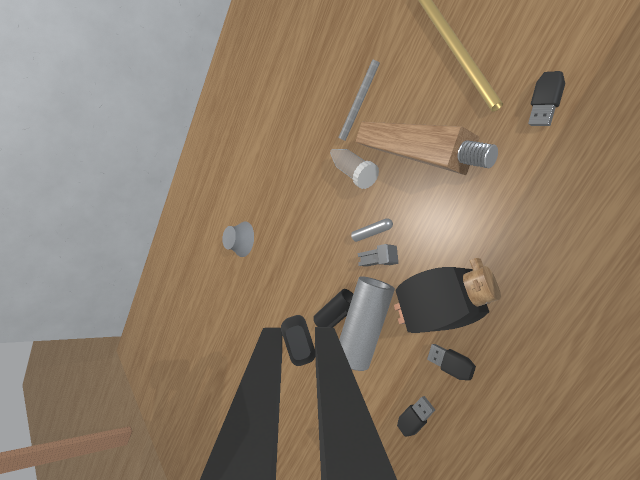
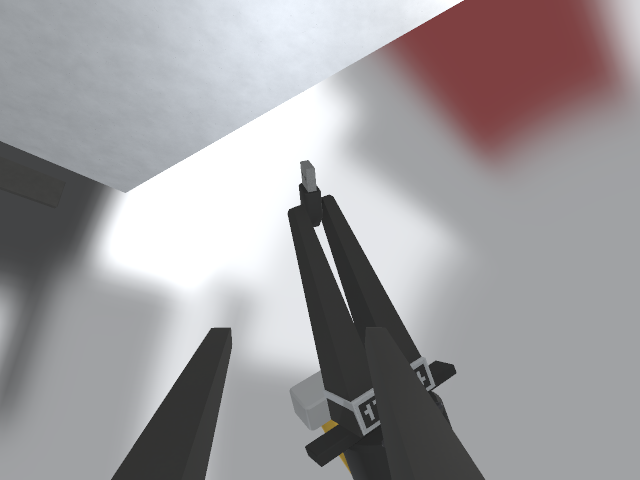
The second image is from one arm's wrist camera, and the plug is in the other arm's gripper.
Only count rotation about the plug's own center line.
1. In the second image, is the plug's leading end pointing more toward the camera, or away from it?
Toward
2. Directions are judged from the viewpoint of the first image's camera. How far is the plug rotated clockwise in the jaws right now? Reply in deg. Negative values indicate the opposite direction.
-18.4
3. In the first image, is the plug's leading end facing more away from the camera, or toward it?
Away
